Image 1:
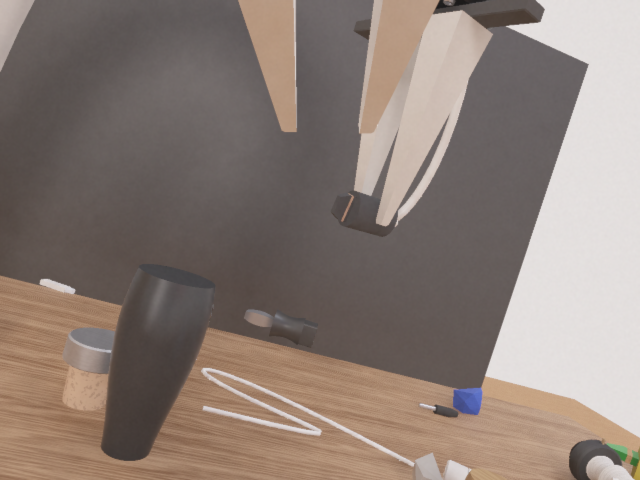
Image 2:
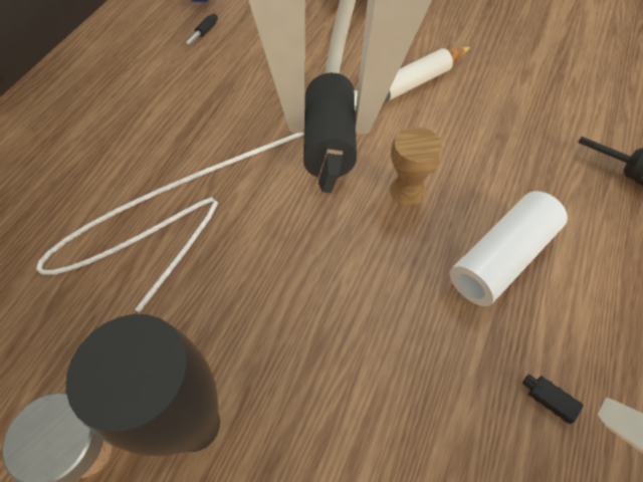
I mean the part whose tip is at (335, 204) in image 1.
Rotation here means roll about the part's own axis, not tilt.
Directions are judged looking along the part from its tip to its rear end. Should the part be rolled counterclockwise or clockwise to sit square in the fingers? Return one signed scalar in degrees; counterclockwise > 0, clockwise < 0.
10
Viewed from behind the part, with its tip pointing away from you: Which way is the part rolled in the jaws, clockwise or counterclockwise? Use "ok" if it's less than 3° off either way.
Counterclockwise
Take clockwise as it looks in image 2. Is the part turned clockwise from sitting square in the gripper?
Yes
